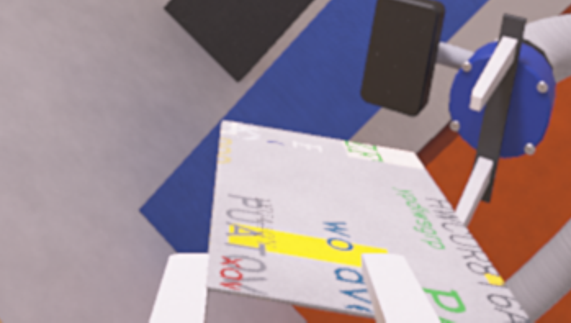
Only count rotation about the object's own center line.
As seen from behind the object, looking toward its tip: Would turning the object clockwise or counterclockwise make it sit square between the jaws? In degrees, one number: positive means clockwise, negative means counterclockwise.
-10

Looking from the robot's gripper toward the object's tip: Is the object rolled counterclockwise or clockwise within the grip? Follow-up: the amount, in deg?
10 deg clockwise

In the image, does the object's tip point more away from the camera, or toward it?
Away

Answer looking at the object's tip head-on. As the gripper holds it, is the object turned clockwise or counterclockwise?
Counterclockwise

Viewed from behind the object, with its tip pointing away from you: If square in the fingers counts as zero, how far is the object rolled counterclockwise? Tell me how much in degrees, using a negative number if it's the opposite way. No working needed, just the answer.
-10
